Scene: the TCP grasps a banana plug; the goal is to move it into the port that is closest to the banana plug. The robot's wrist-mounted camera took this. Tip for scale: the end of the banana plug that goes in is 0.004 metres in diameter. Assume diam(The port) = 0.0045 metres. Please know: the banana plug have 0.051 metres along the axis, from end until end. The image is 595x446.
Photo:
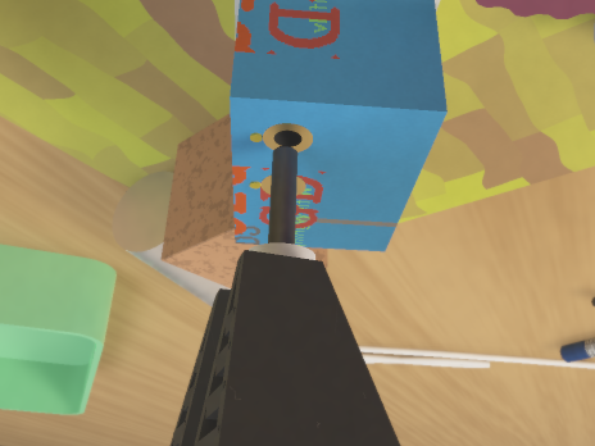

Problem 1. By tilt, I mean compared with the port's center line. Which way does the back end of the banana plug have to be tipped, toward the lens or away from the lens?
Toward the lens

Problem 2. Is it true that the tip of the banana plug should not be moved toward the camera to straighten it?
Yes

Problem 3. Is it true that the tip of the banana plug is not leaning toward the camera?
No
